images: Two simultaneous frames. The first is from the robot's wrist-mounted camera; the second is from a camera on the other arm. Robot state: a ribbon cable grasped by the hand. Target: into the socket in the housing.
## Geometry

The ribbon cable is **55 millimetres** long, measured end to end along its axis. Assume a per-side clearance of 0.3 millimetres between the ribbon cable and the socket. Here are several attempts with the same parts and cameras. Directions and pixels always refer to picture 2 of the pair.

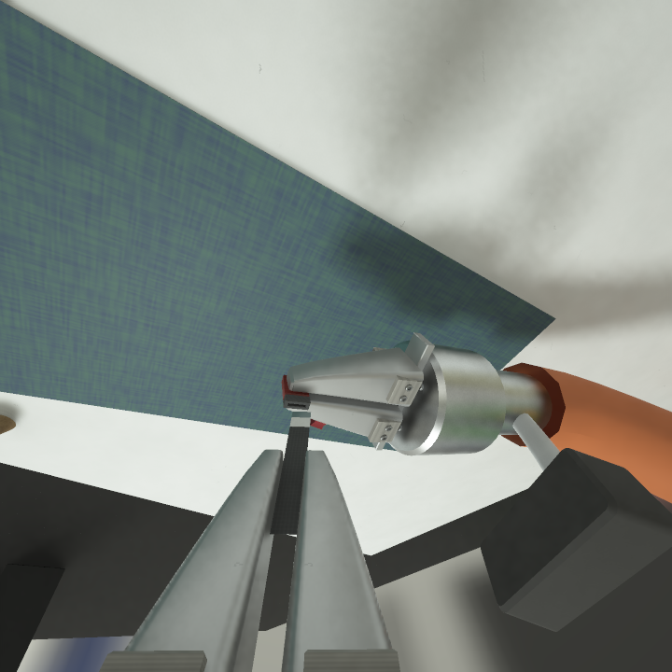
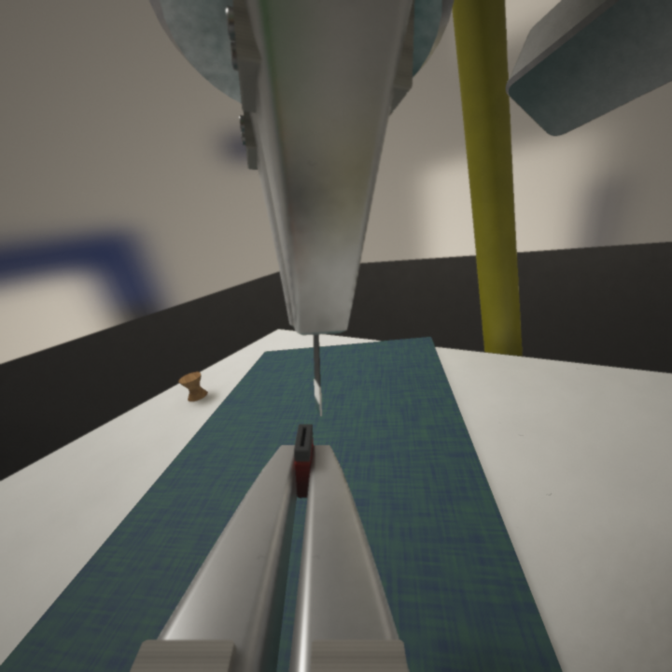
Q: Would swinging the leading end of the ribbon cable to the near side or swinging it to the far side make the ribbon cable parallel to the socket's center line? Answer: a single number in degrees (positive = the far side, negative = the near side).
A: +12
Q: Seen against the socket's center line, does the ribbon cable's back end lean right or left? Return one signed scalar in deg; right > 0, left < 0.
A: 0
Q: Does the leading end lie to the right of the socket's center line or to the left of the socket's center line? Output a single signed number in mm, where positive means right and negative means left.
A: +6
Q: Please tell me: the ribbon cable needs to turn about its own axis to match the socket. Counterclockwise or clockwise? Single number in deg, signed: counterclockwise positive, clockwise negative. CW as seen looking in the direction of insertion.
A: -15
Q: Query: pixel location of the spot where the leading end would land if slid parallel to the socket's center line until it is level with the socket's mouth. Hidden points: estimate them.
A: [319, 435]
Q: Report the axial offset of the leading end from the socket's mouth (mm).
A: 11

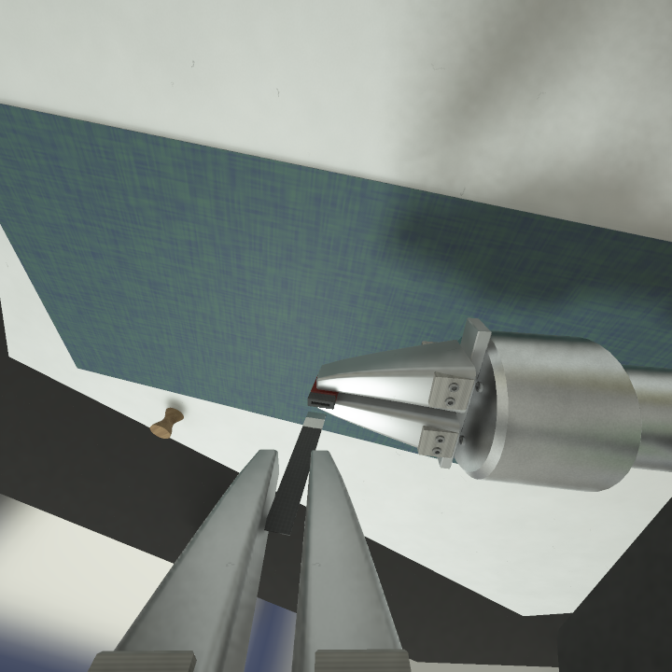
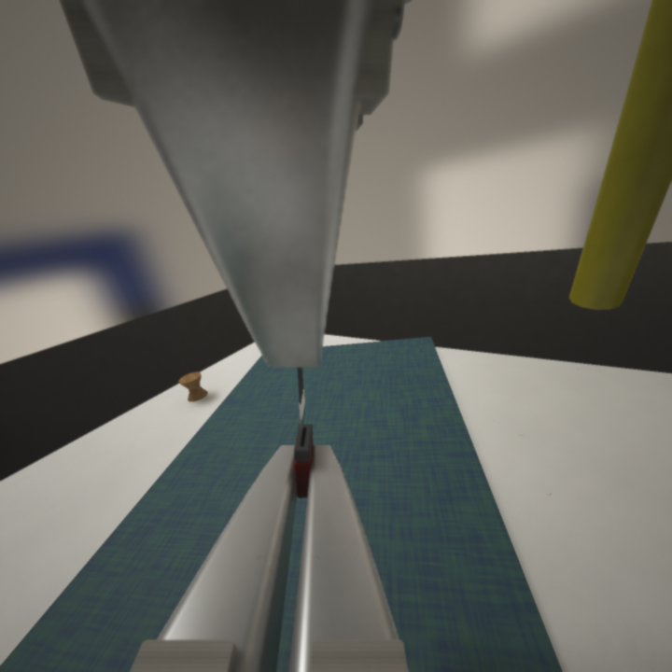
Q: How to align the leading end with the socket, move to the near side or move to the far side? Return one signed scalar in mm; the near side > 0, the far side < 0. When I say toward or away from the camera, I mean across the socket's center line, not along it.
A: 0
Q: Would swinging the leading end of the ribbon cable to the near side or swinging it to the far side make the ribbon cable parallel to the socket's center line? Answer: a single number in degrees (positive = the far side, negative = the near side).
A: 0
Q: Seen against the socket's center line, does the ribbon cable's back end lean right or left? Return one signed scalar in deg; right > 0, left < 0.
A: 0
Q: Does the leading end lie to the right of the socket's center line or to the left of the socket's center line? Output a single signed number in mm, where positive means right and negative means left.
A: 0
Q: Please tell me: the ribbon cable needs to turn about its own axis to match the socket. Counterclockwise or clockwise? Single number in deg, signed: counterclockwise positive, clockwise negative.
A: 0
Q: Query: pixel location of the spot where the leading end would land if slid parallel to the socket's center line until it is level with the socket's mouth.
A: [303, 436]
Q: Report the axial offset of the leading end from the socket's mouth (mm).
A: 7

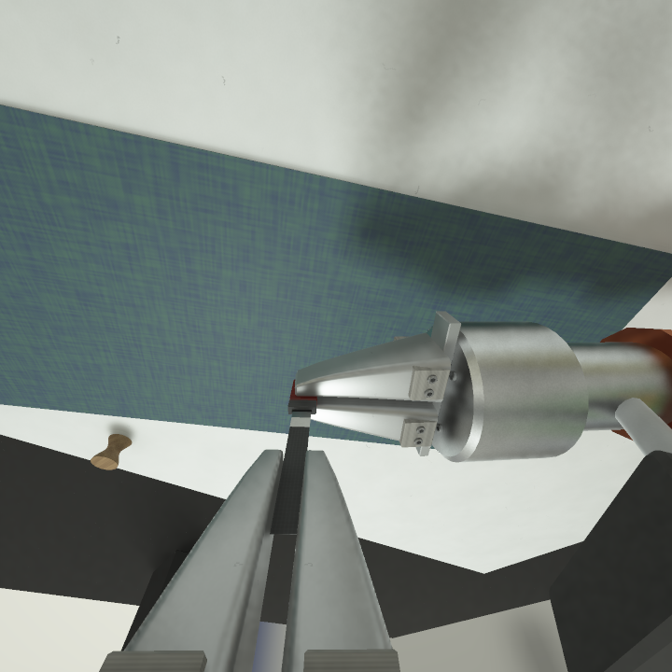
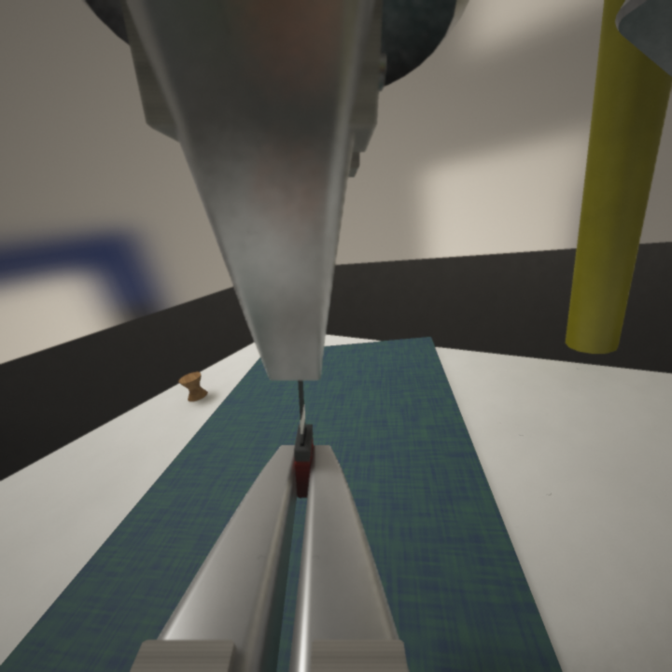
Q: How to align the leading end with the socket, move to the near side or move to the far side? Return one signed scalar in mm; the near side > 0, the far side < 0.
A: 0
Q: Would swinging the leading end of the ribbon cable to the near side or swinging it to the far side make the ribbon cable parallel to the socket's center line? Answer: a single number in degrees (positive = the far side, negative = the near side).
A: 0
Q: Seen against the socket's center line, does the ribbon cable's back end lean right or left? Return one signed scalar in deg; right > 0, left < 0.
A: 0
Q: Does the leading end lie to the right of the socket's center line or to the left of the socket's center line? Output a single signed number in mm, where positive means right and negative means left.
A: 0
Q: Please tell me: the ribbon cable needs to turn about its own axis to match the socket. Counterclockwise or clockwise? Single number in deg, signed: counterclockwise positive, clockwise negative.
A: 0
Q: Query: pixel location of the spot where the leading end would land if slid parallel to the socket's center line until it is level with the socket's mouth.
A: [303, 436]
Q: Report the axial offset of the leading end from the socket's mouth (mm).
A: 1
